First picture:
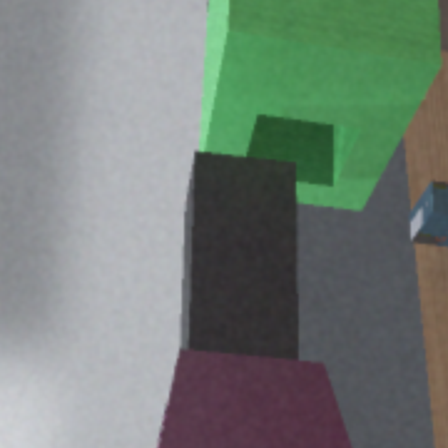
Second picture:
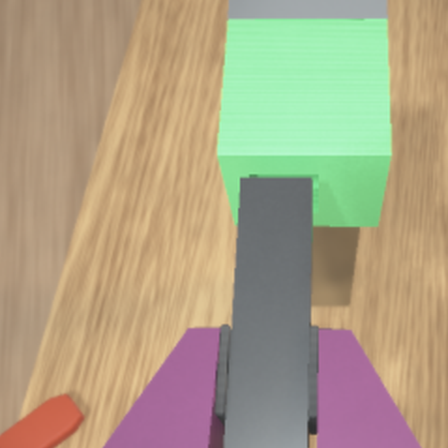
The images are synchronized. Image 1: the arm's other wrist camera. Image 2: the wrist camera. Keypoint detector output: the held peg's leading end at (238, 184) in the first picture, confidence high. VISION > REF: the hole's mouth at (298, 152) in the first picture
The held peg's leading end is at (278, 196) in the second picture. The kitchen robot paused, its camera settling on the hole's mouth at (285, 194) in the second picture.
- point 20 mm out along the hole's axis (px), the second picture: (282, 281)
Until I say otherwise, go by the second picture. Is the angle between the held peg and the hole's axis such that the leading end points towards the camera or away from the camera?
towards
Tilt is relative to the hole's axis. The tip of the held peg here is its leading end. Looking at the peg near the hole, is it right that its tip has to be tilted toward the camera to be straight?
No
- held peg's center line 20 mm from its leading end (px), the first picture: (236, 320)
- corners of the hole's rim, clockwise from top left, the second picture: (248, 173), (318, 174), (318, 212), (255, 212)
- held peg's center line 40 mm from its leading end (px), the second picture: (270, 399)
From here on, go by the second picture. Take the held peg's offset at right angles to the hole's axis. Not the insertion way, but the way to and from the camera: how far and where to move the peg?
8.0 mm farther from the camera
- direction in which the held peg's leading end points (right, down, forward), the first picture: [0.00, -0.95, 0.32]
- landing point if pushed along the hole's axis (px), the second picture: (279, 170)
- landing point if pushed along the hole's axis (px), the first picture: (239, 147)
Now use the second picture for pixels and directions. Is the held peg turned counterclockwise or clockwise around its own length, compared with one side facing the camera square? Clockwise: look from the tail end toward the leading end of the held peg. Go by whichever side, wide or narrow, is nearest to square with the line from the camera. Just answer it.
counterclockwise
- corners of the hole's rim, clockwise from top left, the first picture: (257, 113), (361, 128), (333, 186), (240, 174)
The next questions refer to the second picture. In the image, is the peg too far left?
Yes
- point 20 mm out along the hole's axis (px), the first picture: (296, 282)
